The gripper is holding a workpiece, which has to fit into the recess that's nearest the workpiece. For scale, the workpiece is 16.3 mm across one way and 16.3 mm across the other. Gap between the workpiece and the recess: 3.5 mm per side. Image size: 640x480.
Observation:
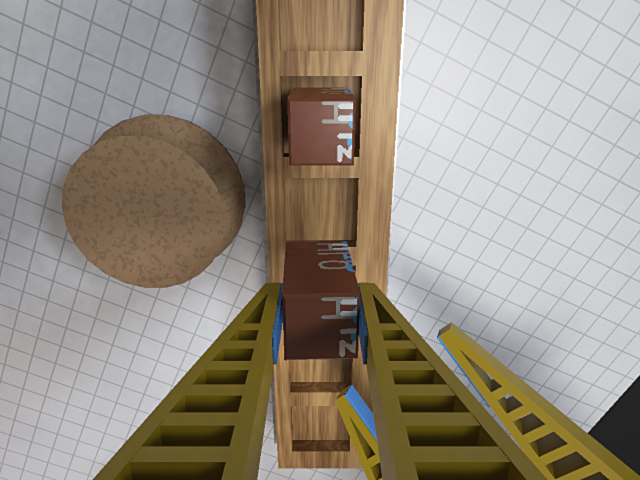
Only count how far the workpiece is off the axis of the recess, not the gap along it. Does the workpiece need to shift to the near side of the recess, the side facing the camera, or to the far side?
near
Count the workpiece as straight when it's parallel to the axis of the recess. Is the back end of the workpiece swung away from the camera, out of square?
No
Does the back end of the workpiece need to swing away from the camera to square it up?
Yes
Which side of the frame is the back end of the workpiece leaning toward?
Right
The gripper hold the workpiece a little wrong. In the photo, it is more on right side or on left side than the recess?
Left side
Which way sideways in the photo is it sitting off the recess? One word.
left
